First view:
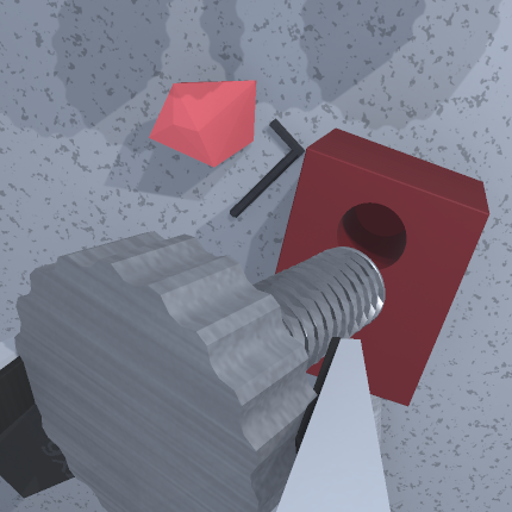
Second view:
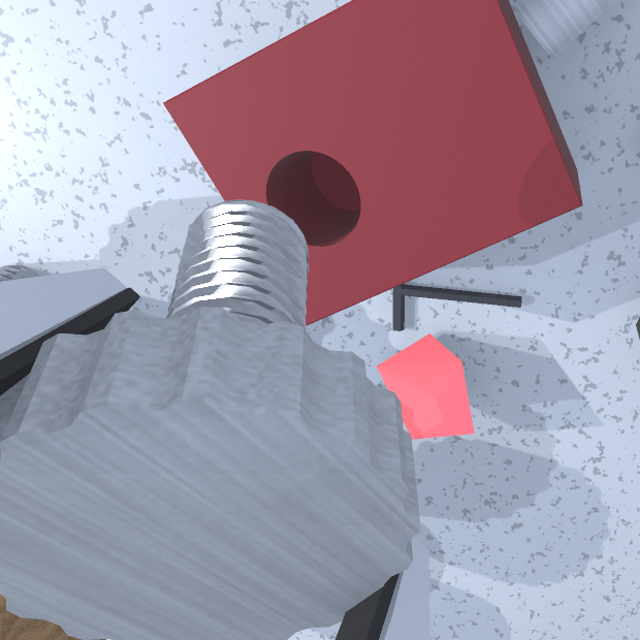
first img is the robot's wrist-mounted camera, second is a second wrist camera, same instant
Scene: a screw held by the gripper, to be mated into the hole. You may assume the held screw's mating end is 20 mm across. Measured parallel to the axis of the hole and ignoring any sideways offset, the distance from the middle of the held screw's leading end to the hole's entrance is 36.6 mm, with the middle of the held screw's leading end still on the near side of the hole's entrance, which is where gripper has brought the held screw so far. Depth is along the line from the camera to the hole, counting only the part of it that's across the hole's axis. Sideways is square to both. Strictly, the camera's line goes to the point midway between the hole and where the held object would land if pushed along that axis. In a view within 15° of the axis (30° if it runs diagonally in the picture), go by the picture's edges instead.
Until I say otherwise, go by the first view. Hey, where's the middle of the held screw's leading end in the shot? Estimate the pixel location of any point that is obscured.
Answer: (350, 285)
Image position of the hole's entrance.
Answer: (371, 237)
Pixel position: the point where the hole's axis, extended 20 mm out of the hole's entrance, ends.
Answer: (361, 261)
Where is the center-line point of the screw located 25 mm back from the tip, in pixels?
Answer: (283, 325)
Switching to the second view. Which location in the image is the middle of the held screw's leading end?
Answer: (249, 248)
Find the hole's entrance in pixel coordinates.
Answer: (313, 200)
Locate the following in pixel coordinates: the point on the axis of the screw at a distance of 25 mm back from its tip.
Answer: (236, 342)
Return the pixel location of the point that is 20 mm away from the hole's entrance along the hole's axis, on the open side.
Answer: (282, 223)
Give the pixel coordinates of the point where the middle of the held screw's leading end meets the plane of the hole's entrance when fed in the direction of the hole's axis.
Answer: (313, 200)
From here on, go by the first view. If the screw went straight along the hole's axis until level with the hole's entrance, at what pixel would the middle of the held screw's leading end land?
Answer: (371, 237)
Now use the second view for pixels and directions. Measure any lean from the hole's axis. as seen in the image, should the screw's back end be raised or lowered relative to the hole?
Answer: it should be raised.
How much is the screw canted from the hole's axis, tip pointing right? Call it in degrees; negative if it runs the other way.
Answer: -13
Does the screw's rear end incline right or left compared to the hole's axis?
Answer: right
